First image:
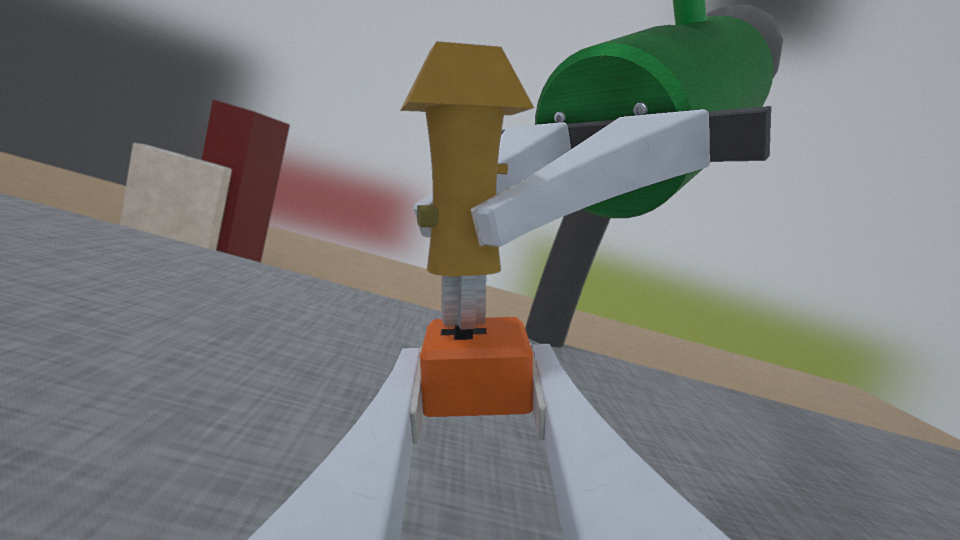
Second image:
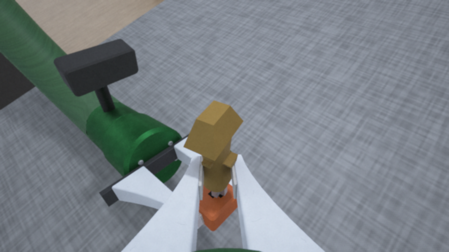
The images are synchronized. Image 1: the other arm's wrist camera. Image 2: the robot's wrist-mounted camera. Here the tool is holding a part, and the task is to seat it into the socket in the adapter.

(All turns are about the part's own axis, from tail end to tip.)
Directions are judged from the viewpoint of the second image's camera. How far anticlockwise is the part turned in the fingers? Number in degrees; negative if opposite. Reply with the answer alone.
-32
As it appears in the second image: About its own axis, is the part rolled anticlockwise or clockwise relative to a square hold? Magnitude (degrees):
Clockwise, 32°
